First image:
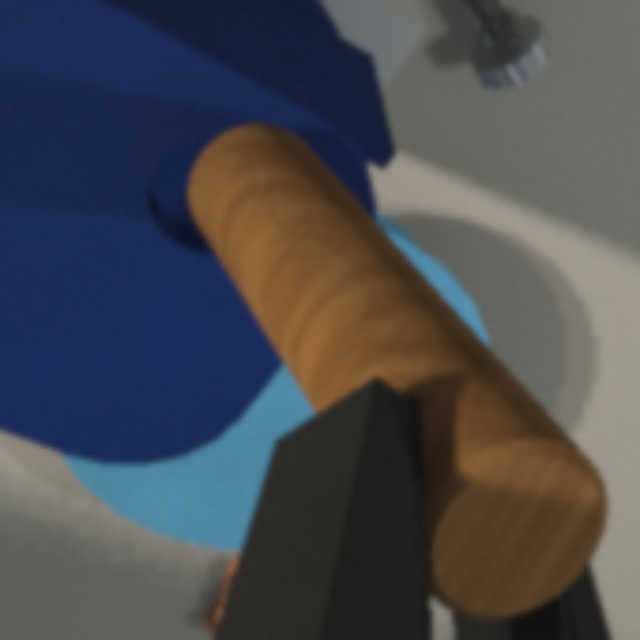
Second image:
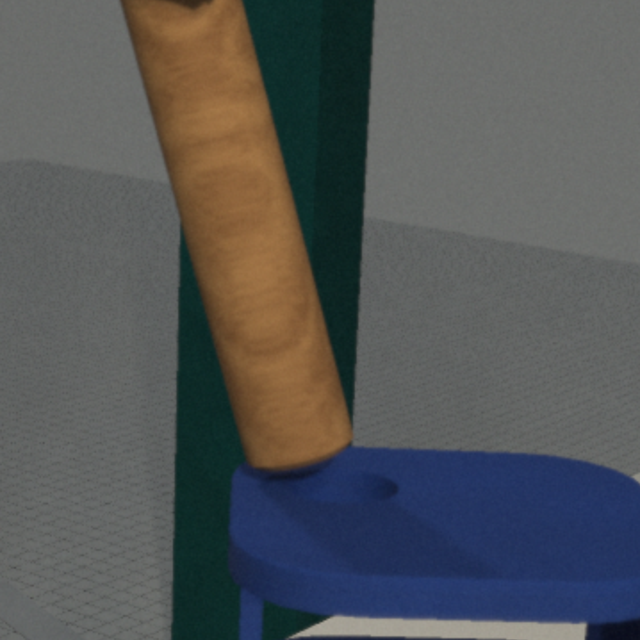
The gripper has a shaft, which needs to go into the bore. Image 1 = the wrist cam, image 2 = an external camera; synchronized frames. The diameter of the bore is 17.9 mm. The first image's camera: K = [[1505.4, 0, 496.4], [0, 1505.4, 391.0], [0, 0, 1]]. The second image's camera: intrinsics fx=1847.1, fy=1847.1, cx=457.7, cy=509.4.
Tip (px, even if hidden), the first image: (253, 186)
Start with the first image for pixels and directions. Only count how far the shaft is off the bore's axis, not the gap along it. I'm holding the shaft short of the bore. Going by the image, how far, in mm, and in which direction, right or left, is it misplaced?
5 mm, right
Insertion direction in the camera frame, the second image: [-0.07, 0.95, 0.31]
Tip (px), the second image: (302, 455)
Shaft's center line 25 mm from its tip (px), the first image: (308, 259)
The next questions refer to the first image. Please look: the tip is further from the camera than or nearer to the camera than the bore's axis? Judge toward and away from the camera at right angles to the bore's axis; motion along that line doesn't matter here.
Nearer
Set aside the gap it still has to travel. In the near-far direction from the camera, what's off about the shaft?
It's too near the camera.
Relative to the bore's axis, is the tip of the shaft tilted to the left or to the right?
Left
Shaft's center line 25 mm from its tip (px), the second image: (261, 300)
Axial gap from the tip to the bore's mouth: 4 mm
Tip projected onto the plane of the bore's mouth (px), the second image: (301, 481)
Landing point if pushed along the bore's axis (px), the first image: (252, 168)
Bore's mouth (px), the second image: (341, 485)
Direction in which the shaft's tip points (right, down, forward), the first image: [-0.38, -0.44, 0.81]
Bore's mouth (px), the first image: (217, 198)
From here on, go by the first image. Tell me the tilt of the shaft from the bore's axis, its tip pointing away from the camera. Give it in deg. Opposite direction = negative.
12
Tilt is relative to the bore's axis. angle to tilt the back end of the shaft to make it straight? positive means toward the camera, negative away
-12°
